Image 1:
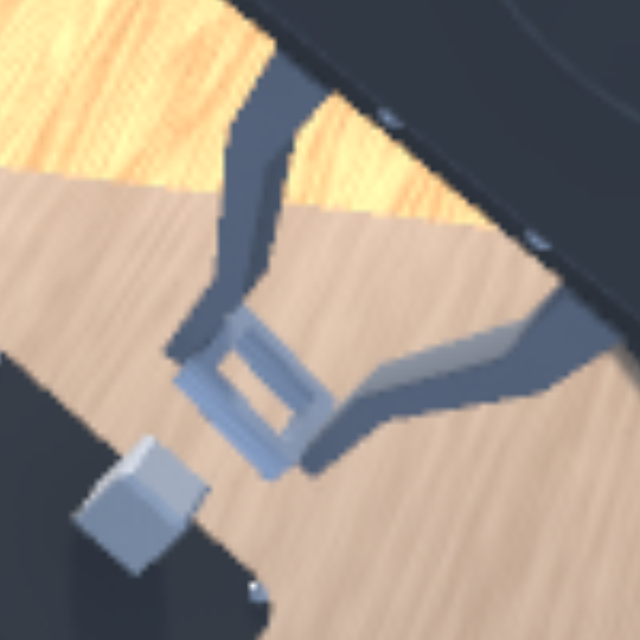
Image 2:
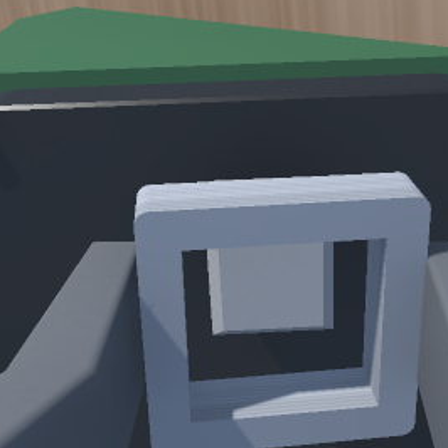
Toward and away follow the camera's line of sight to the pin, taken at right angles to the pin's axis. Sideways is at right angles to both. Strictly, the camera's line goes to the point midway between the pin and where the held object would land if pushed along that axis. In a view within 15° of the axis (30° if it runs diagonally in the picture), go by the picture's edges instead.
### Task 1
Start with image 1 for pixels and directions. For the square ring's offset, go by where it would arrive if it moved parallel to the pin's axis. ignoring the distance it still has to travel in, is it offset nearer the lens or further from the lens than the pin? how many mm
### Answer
further from the lens, 9 mm
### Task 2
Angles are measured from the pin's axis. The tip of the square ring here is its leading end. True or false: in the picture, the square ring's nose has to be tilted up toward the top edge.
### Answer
False
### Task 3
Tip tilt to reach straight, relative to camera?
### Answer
2° away from the camera.
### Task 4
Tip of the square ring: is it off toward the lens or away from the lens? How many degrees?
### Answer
Toward the lens, 2°
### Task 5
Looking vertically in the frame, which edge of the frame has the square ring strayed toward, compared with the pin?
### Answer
The top edge
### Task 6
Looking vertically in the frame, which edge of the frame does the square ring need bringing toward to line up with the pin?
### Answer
The bottom edge
